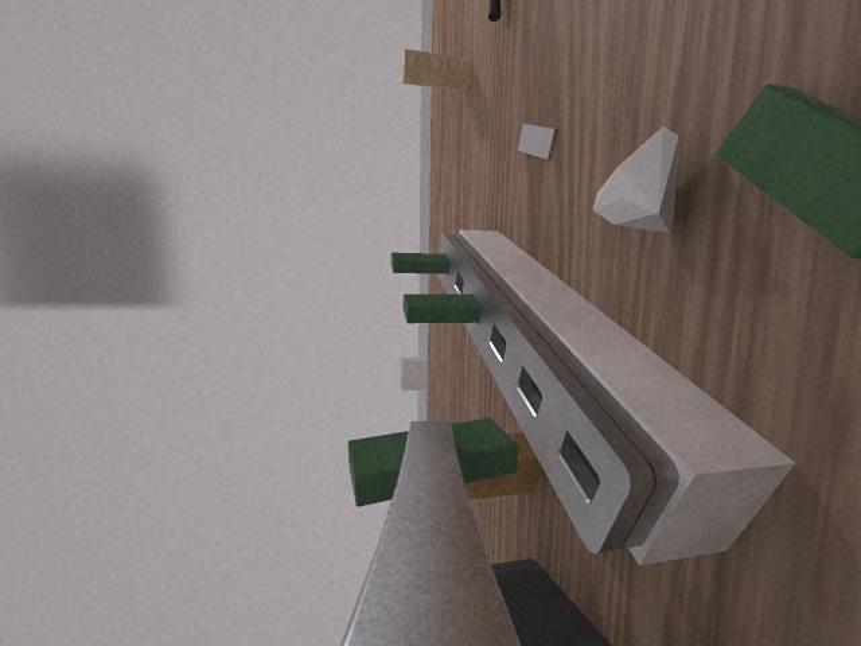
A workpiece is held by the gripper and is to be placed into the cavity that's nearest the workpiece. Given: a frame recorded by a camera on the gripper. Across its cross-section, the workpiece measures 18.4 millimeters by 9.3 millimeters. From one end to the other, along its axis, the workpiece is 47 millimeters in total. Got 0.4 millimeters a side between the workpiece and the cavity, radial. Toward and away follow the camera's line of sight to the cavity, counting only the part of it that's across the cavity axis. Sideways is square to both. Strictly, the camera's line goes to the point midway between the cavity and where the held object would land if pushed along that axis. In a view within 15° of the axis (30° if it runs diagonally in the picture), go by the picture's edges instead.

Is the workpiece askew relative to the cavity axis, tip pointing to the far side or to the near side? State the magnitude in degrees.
far side, 4 deg
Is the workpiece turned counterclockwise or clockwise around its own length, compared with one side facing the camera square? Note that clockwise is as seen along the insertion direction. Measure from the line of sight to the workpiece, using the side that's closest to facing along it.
clockwise
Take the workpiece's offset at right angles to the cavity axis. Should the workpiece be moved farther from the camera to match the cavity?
No
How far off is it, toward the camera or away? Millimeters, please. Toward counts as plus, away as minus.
-3.9 mm
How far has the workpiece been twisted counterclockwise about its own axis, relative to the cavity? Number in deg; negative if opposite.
16
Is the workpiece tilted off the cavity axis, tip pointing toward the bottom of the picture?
no
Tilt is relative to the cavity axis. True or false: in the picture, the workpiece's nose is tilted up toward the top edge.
True
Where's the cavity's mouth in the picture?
[576, 464]
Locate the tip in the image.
[503, 443]
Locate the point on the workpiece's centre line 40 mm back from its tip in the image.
[375, 467]
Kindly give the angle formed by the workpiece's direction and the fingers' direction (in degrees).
72 deg
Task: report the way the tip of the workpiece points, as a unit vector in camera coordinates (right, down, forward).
[0.95, -0.07, 0.30]
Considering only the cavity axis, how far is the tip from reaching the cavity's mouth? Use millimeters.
21.1 mm
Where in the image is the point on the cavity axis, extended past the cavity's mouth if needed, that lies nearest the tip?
[512, 471]
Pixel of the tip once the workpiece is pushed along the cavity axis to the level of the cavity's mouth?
[564, 438]
